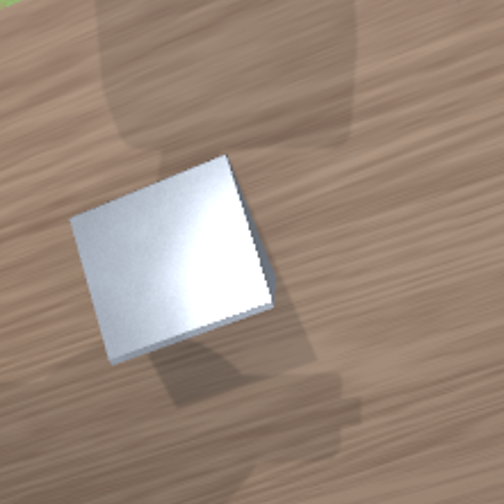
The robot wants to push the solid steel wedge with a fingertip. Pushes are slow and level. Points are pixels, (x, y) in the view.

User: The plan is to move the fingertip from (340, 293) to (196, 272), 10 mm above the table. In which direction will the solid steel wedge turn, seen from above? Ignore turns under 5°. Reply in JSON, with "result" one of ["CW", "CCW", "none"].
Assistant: {"result": "none"}
